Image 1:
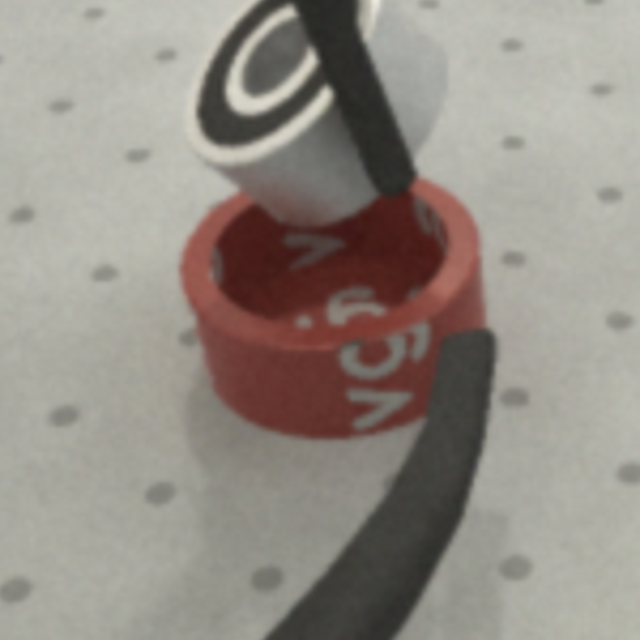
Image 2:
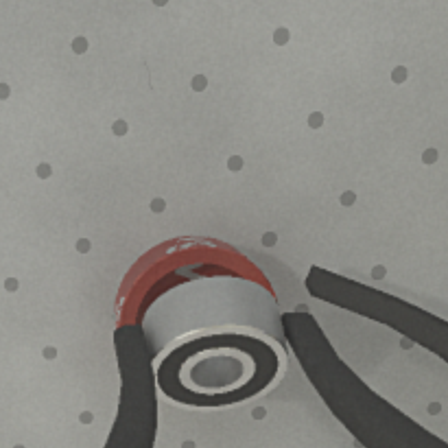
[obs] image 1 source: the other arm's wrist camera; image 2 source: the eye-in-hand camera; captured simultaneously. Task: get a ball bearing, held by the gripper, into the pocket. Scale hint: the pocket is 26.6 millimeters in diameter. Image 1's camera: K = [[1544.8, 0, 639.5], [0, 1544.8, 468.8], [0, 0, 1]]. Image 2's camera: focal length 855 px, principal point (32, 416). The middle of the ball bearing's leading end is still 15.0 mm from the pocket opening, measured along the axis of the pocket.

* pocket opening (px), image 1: (330, 248)
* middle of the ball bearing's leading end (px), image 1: (352, 123)
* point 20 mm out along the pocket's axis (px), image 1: (303, 93)
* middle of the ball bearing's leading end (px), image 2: (209, 323)
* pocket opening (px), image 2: (198, 326)
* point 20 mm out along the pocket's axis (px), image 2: (215, 354)
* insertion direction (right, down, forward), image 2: [0.03, -0.36, 0.93]
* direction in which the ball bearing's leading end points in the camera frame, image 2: [0.00, -0.82, 0.57]
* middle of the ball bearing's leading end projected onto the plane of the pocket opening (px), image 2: (197, 305)
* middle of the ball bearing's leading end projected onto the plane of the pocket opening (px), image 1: (369, 237)
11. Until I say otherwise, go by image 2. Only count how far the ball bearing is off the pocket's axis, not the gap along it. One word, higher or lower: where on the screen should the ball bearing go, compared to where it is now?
lower
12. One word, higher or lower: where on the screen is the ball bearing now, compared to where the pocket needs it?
higher
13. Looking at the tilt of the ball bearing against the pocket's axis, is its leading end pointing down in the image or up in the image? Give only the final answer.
up
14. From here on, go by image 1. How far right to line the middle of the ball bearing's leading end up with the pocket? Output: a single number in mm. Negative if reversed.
-4.5
